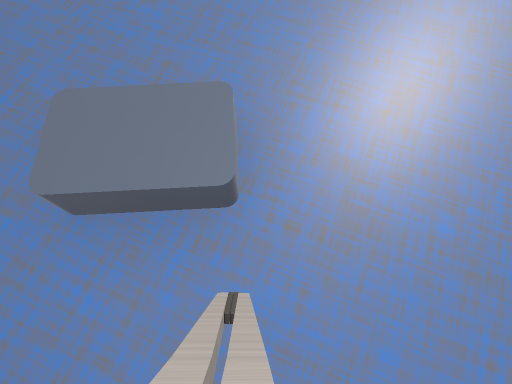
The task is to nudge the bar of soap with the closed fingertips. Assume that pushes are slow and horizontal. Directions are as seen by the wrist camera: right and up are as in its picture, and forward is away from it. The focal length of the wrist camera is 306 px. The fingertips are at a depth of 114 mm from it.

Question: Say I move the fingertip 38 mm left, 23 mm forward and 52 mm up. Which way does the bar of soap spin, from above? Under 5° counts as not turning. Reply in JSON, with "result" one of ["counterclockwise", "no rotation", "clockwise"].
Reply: {"result": "no rotation"}

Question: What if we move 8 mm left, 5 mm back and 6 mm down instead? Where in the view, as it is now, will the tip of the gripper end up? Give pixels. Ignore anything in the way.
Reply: (210, 318)

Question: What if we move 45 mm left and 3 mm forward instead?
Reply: (117, 294)
